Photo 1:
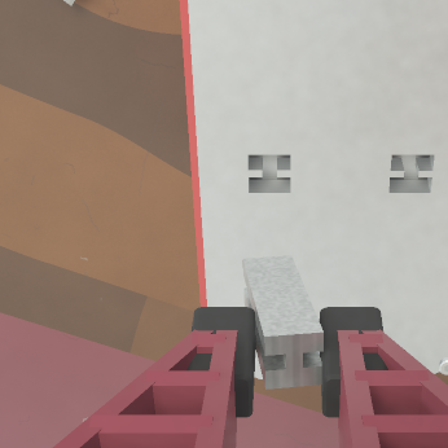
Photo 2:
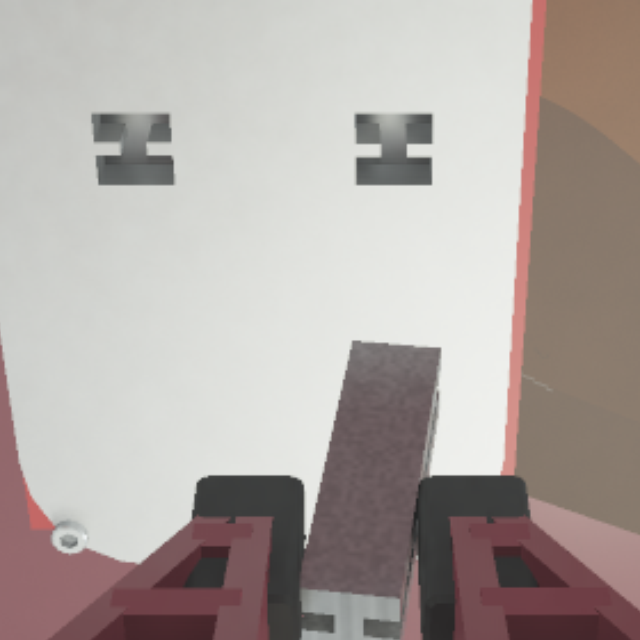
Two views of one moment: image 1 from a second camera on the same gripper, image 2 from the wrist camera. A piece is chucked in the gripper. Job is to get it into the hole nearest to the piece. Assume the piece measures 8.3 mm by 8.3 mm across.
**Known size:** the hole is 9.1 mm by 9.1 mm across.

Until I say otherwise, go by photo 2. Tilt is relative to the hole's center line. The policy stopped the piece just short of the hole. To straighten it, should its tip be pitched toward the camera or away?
Its tip should be pitched away from the camera.

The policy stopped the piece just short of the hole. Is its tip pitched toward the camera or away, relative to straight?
Its tip is pitched toward the camera.

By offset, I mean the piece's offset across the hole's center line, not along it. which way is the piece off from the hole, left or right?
left

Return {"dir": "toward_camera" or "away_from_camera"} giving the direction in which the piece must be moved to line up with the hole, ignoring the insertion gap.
{"dir": "toward_camera"}

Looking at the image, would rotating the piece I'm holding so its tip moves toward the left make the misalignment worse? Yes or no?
No

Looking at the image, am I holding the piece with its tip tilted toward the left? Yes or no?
No

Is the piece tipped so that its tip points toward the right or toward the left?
Its tip points toward the right.
